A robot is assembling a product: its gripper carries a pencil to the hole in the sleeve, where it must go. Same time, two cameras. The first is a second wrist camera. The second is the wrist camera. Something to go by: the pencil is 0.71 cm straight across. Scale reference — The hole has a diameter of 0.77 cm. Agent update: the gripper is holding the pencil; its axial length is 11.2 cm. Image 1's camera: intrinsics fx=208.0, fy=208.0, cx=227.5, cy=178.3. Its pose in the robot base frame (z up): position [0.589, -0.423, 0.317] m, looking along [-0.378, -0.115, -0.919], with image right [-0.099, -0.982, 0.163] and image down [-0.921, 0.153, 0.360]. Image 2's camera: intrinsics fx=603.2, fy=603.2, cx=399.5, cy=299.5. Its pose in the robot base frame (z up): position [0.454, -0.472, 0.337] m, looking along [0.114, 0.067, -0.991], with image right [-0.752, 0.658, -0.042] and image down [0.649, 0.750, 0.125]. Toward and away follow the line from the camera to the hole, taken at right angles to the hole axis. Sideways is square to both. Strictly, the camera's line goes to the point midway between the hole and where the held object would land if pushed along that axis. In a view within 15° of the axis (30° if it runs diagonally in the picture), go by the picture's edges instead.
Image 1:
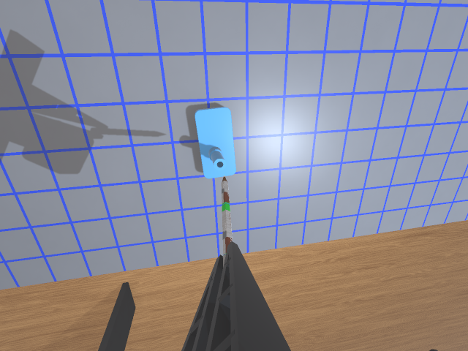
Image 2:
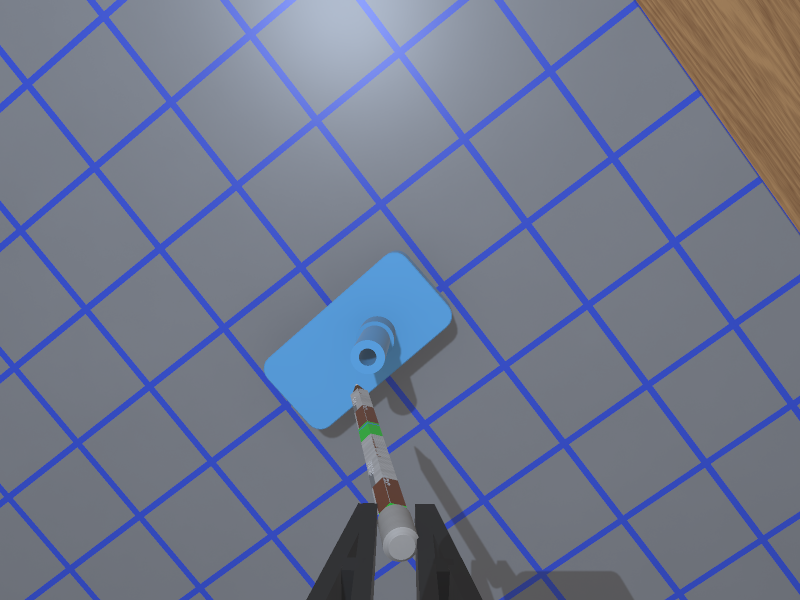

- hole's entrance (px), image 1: (220, 164)
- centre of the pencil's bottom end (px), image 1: (224, 175)
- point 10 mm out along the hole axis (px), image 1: (221, 167)
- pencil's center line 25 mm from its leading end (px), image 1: (224, 188)
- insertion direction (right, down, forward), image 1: [-0.16, -0.36, 0.92]
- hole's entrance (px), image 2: (367, 357)
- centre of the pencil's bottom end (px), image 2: (356, 384)
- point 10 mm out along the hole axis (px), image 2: (365, 362)
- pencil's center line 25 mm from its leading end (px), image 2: (362, 405)
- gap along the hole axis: 40.8 mm
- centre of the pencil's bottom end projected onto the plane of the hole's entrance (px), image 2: (367, 360)
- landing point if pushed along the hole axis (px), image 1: (219, 163)

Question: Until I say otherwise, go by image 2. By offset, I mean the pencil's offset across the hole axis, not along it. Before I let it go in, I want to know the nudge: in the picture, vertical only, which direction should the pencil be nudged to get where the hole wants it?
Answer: Up

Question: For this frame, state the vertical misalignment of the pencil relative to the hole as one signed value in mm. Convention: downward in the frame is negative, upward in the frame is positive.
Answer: -1.4 mm

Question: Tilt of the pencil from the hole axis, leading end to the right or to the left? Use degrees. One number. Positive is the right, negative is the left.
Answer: -11

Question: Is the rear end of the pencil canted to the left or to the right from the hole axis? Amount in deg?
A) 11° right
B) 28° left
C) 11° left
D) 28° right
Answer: A

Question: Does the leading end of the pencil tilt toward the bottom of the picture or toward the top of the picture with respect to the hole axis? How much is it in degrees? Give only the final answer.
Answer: 1° up

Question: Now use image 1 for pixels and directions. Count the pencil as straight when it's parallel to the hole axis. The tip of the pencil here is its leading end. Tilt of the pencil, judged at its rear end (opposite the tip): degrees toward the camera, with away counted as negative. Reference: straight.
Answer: -5°

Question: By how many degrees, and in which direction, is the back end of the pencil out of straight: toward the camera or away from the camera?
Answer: 5°, away from the camera
